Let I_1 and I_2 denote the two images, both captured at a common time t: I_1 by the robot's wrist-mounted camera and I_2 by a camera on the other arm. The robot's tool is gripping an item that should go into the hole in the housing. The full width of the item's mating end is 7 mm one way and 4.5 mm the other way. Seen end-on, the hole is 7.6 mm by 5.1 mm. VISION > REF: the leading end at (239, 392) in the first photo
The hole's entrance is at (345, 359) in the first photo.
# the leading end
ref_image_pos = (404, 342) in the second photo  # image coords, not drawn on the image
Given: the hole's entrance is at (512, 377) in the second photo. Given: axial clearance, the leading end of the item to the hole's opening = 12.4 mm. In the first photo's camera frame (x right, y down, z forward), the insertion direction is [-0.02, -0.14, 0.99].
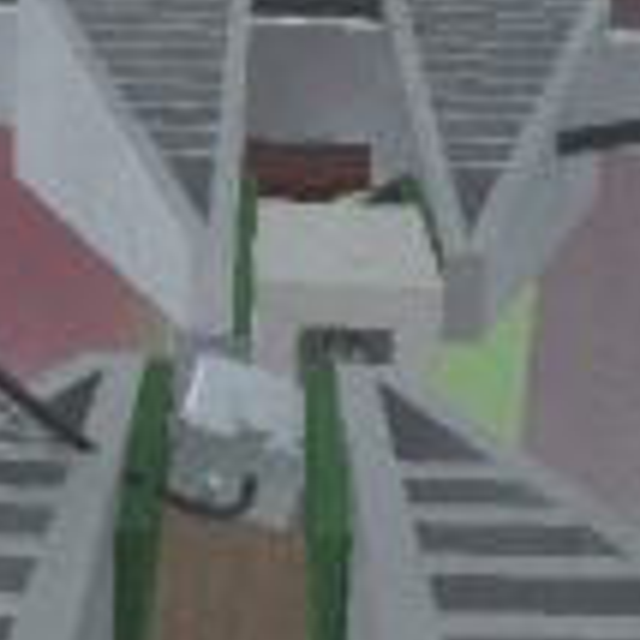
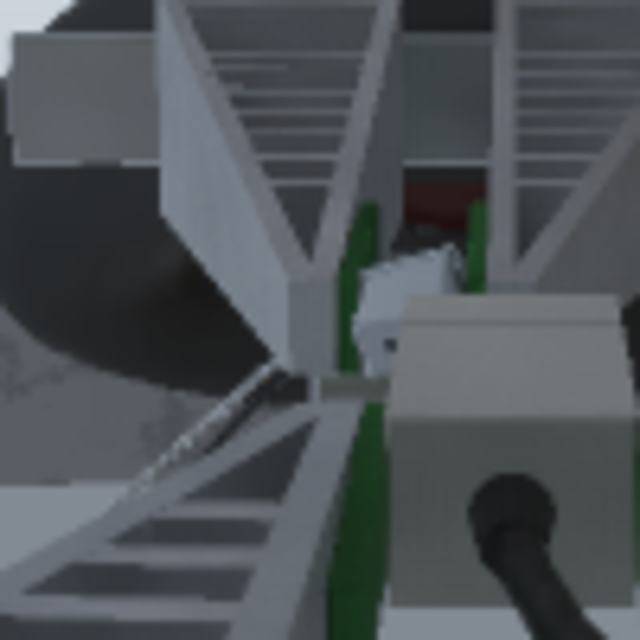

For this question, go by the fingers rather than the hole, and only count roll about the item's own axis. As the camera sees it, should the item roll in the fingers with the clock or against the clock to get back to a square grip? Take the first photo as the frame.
against the clock

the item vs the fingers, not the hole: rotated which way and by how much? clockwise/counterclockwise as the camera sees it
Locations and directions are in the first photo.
clockwise, 16.4°

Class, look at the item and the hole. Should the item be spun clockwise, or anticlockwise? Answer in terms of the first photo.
anticlockwise

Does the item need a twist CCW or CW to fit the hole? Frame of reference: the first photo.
It needs a 16.4° twist CCW.

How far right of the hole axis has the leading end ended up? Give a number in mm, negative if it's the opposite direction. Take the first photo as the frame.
-8

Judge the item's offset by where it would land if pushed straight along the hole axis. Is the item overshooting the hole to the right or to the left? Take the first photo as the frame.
left
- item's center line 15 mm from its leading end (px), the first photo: (236, 461)
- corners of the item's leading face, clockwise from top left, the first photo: (203, 349), (295, 379), (275, 435), (183, 405)
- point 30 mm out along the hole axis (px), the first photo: (362, 492)
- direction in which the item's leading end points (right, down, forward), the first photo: [-0.02, -0.14, 0.99]
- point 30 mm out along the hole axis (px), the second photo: (512, 277)
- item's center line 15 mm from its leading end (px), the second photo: (412, 294)
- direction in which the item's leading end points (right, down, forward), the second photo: [0.00, 0.14, -0.99]
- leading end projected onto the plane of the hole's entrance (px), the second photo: (396, 388)
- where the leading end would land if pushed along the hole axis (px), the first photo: (241, 344)

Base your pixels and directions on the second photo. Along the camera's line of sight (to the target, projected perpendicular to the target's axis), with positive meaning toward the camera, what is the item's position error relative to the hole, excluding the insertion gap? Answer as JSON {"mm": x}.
{"mm": -2}

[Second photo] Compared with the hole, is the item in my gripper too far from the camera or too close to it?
It's too far from the camera.
